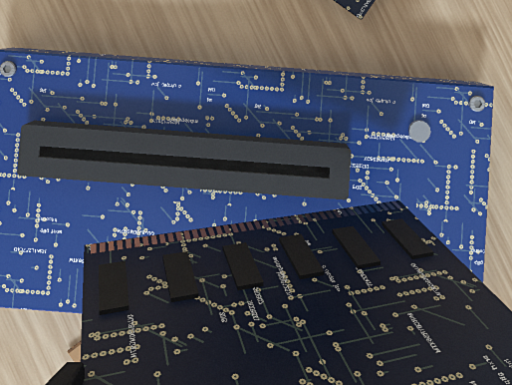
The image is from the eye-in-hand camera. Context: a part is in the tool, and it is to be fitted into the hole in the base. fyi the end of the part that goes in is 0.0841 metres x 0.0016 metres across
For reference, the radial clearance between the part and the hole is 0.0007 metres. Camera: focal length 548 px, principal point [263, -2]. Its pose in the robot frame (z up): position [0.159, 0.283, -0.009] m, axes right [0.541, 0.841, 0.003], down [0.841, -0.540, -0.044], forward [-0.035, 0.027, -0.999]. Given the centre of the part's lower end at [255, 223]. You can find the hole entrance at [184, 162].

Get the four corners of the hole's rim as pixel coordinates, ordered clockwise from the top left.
[41, 146], [327, 167], [327, 177], [40, 156]
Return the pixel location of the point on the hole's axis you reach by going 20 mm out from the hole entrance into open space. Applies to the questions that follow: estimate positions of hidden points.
[173, 181]
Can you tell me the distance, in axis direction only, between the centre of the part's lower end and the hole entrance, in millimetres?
18.7 mm
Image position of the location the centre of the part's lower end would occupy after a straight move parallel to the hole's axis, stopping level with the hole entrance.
[255, 199]
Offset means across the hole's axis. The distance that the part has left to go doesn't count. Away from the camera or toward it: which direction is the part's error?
Away from the camera.
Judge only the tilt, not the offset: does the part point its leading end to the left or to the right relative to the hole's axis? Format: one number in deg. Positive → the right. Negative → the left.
-19
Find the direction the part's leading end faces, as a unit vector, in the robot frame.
[-0.33, -0.13, -0.93]
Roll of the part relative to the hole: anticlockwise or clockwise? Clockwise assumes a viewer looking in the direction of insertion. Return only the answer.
anticlockwise
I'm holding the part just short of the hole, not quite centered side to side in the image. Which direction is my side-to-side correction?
Leftward.
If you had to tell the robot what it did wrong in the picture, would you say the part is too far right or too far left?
I'd say it's too far right.
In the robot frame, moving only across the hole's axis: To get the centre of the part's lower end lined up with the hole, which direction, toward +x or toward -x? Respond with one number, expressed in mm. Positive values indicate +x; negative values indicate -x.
-20.5
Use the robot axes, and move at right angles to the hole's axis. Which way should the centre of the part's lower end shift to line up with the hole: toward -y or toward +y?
-y
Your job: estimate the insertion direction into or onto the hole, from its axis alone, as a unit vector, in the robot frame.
[0.00, 0.00, -1.00]
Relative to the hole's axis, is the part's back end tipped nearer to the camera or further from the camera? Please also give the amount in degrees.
further, 8°
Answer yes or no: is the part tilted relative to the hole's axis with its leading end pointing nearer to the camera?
yes
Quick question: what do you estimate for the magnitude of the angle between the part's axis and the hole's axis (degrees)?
21°
